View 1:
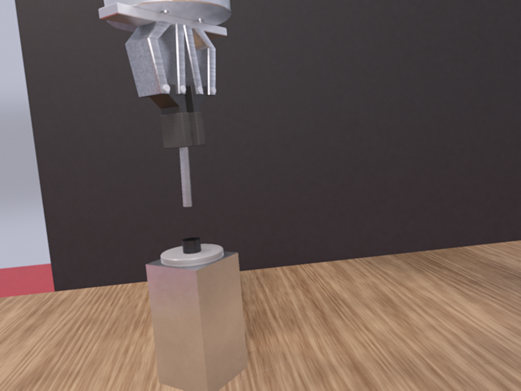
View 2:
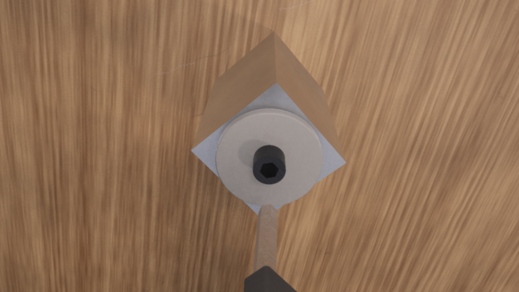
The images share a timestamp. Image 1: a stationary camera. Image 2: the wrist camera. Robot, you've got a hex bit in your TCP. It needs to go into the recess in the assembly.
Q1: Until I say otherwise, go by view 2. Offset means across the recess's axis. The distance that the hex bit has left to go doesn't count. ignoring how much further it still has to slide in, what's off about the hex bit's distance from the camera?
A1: it's too far

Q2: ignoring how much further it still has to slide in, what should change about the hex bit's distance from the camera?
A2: make it closer

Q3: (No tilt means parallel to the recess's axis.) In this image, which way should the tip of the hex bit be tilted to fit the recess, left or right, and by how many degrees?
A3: Left, 2 degrees

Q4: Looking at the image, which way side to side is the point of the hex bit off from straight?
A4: Right
